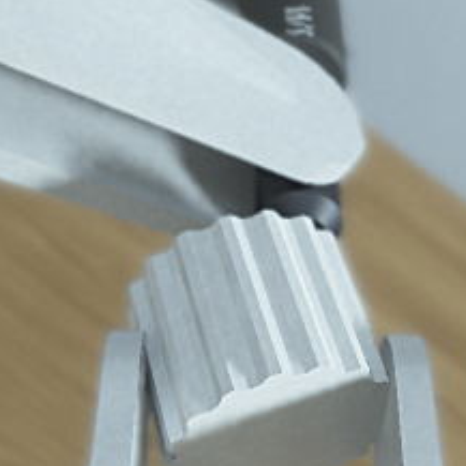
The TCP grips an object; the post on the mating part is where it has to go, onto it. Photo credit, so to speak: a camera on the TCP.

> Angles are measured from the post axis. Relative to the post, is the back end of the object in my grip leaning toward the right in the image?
Yes

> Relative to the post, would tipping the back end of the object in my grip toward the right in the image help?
No

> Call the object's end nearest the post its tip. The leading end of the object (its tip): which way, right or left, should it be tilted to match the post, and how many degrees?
Right, 15°

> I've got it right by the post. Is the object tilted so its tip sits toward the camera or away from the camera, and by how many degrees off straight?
Tip toward the camera, 10°

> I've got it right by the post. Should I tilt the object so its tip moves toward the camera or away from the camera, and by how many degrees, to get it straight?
Tip away from the camera, 10°

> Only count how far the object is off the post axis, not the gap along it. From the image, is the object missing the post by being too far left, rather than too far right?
Yes

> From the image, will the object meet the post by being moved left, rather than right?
No
